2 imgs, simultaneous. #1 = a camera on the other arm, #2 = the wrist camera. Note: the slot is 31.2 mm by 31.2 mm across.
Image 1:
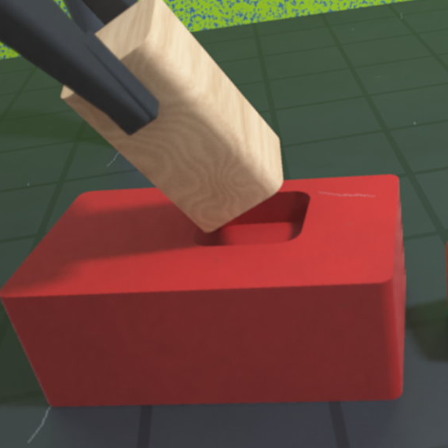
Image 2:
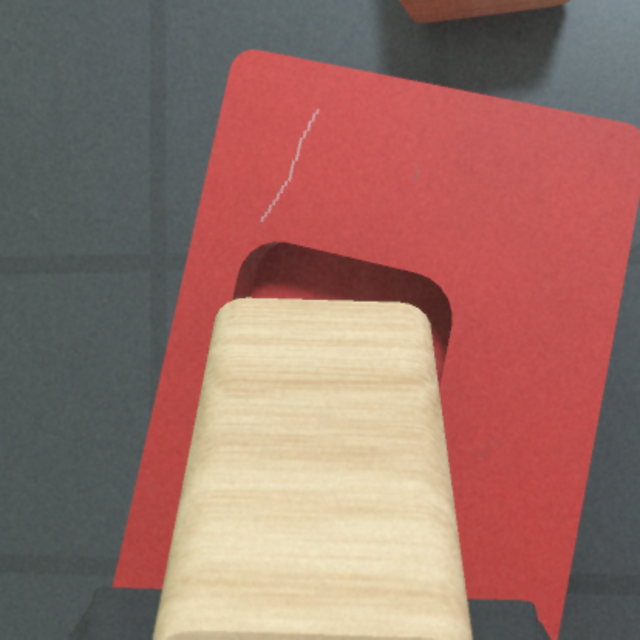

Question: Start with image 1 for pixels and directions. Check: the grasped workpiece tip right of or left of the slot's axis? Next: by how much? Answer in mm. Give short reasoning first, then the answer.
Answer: Leading end at [241, 183], slot at [253, 217]
Gap along the axis ≈ 11.9 mm
Pushed straight in, it lands at [249, 220]
Its miss has a component of 5.1 px left
Scale that way ≈ 3.46 px/mm
Offset = 5.1 / 3.46 = 1.5 mm
So: 1.5 mm left
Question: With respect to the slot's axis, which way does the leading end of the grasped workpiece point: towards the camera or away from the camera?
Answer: away
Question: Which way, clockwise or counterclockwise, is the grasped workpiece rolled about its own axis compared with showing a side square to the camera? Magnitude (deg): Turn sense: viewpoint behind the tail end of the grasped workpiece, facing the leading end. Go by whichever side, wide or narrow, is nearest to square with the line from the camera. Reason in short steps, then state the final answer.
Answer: Across its leading end, its midline runs from [203, 206] to [281, 158]
Square to the camera, that would run from [205, 216] to [276, 149]
So it's rolled about 23° clockwise
So: 23 deg clockwise
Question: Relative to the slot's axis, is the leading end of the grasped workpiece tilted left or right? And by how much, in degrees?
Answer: 28 deg right
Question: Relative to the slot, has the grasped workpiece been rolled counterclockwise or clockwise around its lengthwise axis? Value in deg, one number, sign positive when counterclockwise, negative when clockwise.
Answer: 8
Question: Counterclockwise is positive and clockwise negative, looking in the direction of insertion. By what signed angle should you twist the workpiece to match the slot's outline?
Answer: -8°
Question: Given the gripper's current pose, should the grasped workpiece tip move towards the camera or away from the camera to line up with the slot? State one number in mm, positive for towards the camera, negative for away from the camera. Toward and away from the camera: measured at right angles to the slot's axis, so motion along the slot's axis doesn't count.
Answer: -1.2
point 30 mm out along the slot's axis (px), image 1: [233, 119]
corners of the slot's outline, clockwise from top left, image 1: [214, 195], [312, 190], [298, 242], [187, 247]
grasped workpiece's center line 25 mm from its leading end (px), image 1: [181, 119]
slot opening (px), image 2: [327, 368]
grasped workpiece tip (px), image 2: [320, 392]
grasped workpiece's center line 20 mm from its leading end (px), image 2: [317, 504]
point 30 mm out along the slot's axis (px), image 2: [278, 405]
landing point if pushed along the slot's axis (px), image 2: [337, 379]
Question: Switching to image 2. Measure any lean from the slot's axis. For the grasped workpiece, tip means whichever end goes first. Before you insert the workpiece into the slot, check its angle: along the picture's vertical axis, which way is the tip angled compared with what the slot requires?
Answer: Up
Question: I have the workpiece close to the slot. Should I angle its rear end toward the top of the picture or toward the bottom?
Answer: Top
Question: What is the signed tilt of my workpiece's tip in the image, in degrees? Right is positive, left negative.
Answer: -9°
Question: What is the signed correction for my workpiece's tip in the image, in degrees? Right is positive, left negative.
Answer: 9°
